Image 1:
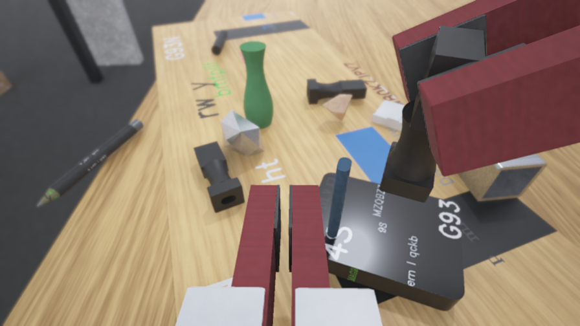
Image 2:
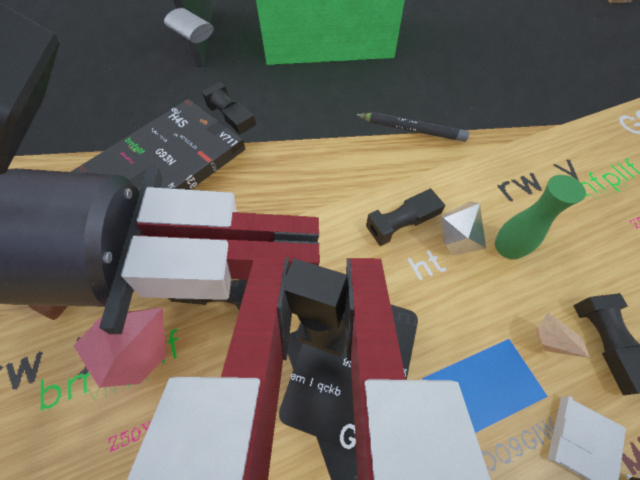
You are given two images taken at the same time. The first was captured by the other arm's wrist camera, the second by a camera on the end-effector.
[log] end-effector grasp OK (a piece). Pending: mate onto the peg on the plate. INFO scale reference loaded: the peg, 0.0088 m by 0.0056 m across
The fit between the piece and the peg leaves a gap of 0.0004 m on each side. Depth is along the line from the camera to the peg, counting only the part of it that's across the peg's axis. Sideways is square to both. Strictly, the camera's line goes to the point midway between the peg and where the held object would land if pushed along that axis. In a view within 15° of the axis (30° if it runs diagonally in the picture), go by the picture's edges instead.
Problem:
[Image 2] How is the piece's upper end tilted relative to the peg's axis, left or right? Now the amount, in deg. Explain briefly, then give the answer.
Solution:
Lower end at x=326, y=330
50 mm back along its center line: x=314, y=284
If it were straight, that would be at x=325, y=288
The difference has a component of 11.1 px left
At about 3.31 px/mm, that's 11.1 / 3.31 = 3.4 mm
Its upper end leans asin(3.4 / 50) = 4° that way, so its lower end points right
So: 4 degrees left

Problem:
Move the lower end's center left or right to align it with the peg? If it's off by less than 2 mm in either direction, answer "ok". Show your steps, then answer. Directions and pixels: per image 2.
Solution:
Lower end at x=326, y=330, peg at x=345, y=284
Gap along the axis ≈ 1.9 mm
Pushed straight on, it lands at x=326, y=332
Its miss has a component of 16.3 px left
Scale that way ≈ 2.23 px/mm
Offset = 16.3 / 2.23 = 7.3 mm
So: right

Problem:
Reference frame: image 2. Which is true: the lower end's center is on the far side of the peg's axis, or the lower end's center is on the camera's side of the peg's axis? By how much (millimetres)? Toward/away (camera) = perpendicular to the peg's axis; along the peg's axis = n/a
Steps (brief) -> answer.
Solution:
Image 2: lower end at x=326, y=330, peg at x=345, y=284
Image 1: lower end at x=405, y=177, peg at x=344, y=164
Let g be the gap along the axis, d the offset away from image 2's camera, and s the offset to the right in image 2
s ≈ -7.3 mm
In image 2 it looks -20.7 mm out along the axis: 0.38 g + 0.92 d + 0.06 s = -20.7
In image 1 it looks -1.6 mm out along the axis: 0.74 g - 0.09 d + 0.67 s = -1.6
Solving: g = 1.7 mm, d = -22.7 mm
So: 22.7 mm to the camera's side

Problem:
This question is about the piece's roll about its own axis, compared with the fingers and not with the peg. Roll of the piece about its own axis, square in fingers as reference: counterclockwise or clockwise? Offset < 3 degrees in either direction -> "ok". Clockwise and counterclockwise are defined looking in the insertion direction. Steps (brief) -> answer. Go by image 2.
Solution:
Across its lower end, its midline runs from x=304, y=323 to x=348, y=338
Square in the fingers, that would run from x=303, y=331 to x=349, y=330
So it's rolled about 20° clockwise
So: clockwise
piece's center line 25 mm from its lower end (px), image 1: x=425, y=127
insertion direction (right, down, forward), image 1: [0.01, 0.72, 0.70]
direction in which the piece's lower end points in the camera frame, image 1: [0.04, 0.67, 0.74]
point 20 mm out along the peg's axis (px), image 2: x=347, y=266
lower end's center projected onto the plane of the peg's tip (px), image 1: x=403, y=181

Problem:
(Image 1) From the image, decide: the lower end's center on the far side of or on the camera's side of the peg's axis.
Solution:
camera's side

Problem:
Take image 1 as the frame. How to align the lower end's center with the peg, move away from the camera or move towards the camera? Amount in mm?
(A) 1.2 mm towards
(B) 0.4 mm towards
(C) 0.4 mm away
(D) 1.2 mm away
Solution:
D
